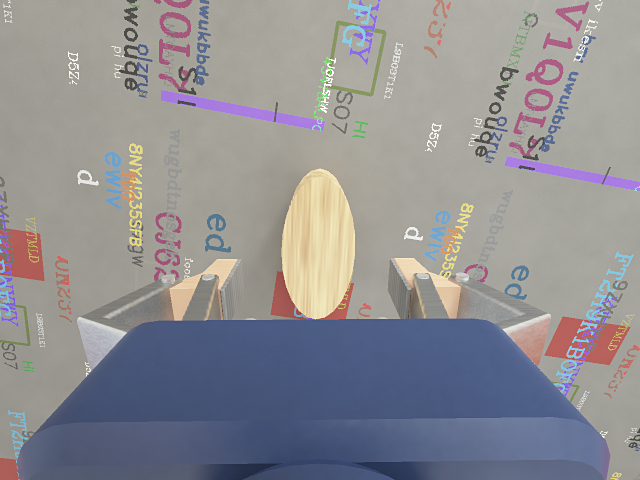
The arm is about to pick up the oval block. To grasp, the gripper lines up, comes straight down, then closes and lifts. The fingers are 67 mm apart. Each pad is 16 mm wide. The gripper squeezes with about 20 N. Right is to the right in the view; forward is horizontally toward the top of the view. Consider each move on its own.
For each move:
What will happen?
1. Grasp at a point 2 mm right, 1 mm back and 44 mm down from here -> It's held firmly, and lifts cleanly.
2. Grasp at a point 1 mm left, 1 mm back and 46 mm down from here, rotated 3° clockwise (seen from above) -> It's held firmly, and lifts cleanly.
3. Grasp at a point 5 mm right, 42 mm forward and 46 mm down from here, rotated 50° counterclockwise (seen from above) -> A finger hits the oval block on the way in.
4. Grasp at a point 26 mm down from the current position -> The fingers miss it, and close on air.
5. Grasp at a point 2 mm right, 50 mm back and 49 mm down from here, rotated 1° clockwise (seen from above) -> It slips out as the fingers close.
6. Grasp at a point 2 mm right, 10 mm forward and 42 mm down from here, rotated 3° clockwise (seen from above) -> It's held firmly, and lifts cleanly.
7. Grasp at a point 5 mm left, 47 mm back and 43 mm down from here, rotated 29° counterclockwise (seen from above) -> It slips out as the fingers close.
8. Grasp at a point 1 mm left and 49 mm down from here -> It's held firmly, and lifts cleanly.
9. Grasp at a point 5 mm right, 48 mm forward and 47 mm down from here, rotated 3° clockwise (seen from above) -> A finger catches its edge, and pushes it aside.
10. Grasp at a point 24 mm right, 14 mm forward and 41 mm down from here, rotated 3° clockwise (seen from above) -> A finger hits the oval block on the way in.
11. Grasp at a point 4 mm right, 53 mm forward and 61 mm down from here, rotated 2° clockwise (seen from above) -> The fingers miss it, and close on air.
